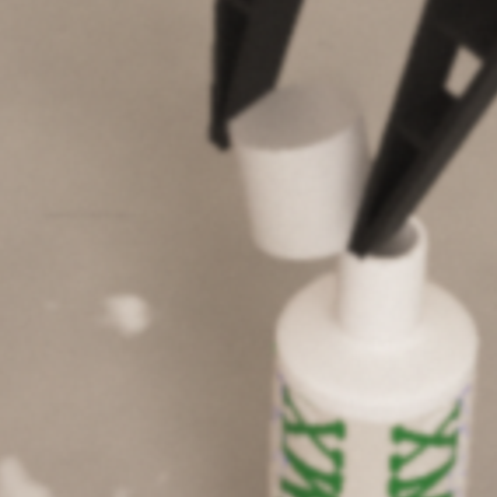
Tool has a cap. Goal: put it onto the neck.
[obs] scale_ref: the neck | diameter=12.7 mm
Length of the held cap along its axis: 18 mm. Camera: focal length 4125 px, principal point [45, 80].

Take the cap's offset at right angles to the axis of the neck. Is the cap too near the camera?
Yes
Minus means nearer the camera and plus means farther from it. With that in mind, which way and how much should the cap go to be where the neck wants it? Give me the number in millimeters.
+9.7 mm
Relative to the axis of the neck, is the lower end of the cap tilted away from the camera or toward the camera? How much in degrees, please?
Toward, 10°
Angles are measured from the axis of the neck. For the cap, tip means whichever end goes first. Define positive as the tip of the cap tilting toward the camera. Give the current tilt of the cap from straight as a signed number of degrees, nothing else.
10
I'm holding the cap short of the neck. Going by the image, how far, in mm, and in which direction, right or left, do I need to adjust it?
9.2 mm, right
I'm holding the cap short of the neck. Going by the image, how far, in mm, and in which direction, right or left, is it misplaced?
9.2 mm, left
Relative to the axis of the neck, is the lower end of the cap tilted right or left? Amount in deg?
Right, 13°
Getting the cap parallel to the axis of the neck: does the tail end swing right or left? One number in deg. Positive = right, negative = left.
13
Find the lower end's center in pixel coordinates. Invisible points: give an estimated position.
[317, 224]
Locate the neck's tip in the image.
[382, 235]
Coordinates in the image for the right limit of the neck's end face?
[427, 237]
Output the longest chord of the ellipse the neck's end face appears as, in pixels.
88 px
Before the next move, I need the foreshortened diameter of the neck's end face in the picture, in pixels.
58 px
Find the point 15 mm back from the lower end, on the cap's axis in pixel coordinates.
[298, 132]
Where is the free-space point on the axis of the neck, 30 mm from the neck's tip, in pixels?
[392, 71]
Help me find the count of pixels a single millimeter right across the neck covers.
7.0
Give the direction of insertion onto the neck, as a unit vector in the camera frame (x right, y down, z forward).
[0.01, 0.78, 0.63]
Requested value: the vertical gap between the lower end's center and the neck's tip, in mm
9.8 mm
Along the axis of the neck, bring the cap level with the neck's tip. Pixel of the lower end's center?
[315, 276]
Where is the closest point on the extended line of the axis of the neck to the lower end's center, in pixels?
[385, 183]
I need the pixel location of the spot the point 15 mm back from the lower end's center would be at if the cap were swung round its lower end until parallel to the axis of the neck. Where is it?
[321, 141]
